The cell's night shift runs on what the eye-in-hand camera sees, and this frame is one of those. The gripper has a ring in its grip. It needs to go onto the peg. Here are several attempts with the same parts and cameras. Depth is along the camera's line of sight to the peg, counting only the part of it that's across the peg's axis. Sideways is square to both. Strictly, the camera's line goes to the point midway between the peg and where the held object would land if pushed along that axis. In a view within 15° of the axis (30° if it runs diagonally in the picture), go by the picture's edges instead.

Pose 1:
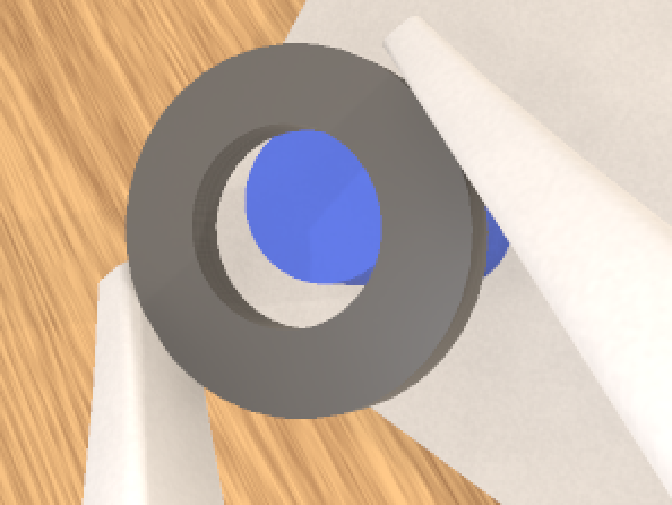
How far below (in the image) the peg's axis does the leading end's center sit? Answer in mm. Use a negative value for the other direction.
4
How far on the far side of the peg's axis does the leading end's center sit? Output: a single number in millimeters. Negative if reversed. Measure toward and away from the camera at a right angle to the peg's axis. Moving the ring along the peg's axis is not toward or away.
-4
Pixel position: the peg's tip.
[320, 199]
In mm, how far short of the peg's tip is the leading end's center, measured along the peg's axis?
13 mm

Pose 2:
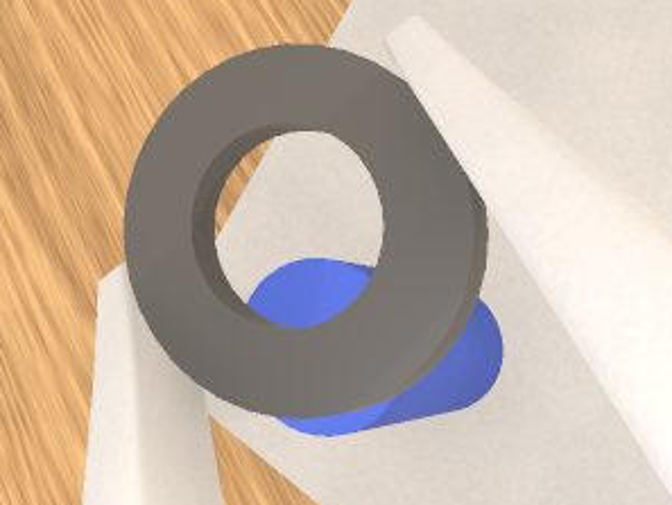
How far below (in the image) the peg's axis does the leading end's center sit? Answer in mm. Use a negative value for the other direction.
-13
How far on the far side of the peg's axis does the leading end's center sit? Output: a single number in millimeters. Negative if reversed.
-1
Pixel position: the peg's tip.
[318, 345]
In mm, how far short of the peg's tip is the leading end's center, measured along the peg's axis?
11 mm

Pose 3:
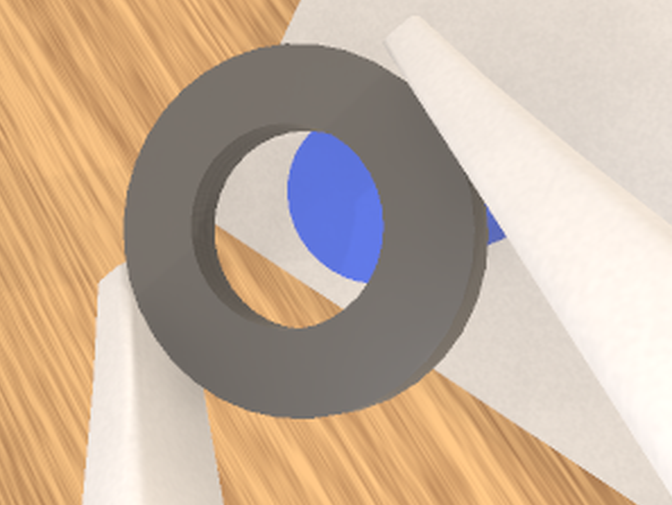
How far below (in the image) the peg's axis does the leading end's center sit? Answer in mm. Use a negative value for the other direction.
2
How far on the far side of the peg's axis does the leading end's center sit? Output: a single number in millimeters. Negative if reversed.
5
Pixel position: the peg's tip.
[367, 196]
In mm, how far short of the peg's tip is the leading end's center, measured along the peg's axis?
10 mm

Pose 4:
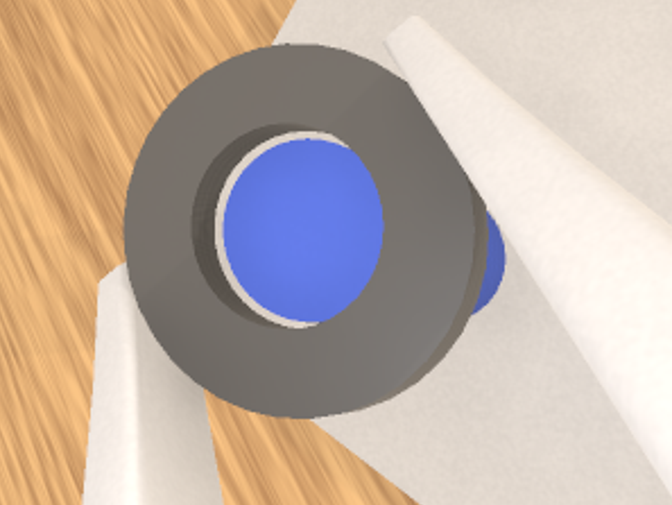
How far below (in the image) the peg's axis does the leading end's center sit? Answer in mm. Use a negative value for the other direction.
0
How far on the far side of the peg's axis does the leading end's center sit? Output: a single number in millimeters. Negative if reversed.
0
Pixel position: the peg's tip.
[305, 228]
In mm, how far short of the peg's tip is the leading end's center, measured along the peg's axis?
1 mm

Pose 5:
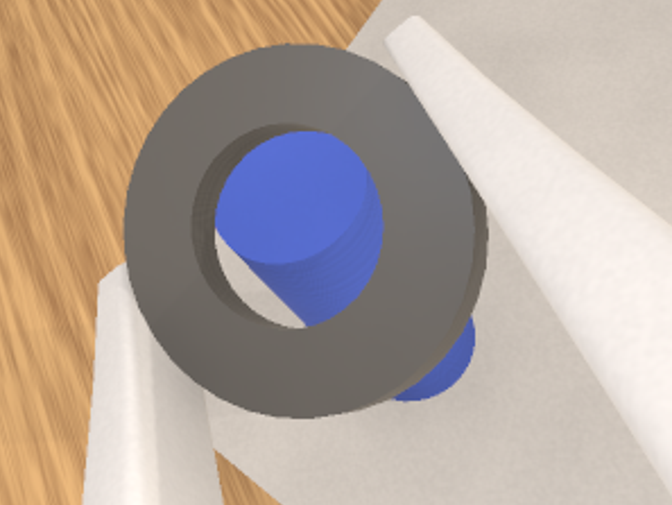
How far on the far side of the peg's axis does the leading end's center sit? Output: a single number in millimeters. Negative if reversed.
-11
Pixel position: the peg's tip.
[285, 187]
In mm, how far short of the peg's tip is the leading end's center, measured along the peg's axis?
8 mm

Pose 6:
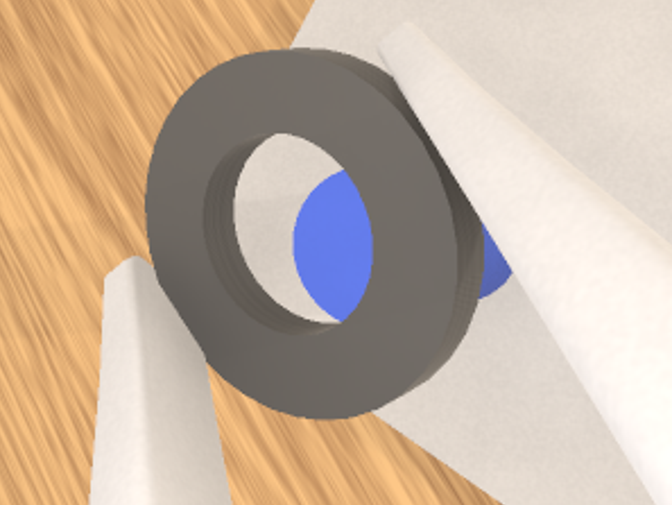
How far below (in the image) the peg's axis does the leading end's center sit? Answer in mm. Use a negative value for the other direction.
-3
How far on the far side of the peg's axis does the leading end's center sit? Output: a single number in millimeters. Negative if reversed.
2
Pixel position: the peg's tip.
[372, 247]
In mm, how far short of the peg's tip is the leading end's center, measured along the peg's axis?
Can't tell exactly from nearly end-on: about 4 to 20 mm. A look from the side would settle it.

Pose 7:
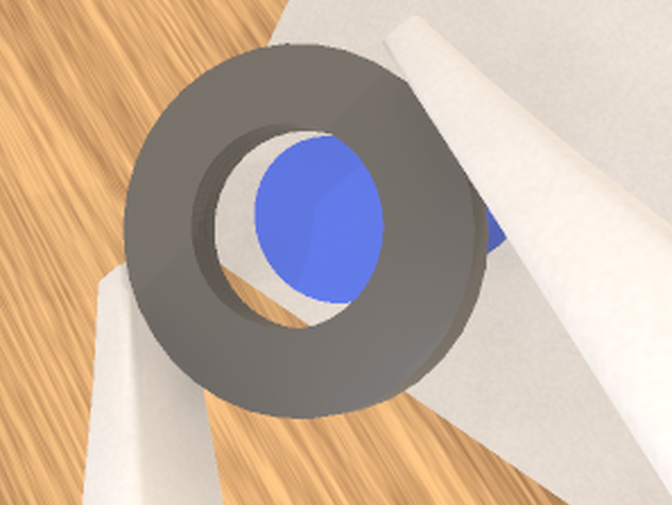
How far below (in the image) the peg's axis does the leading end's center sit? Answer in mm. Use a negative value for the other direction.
1
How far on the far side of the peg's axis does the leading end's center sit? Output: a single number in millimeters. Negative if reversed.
-2
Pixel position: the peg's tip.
[329, 219]
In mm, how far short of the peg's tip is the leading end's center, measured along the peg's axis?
14 mm

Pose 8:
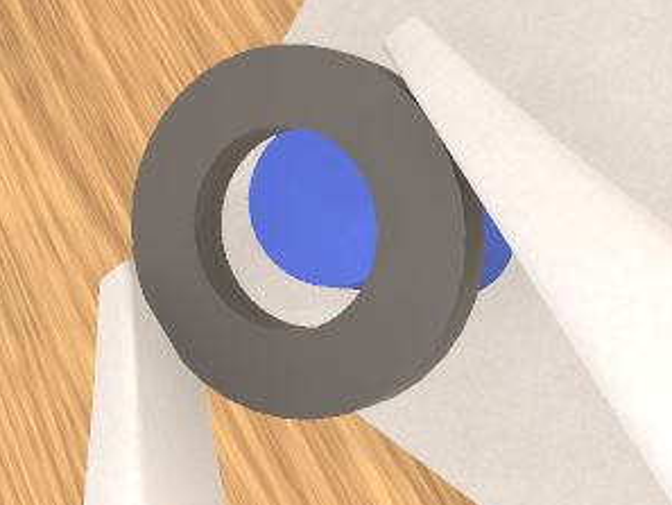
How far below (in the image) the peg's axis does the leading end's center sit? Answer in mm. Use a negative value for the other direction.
4
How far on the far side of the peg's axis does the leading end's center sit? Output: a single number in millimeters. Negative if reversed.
-1
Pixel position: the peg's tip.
[327, 198]
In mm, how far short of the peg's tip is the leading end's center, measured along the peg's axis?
8 mm
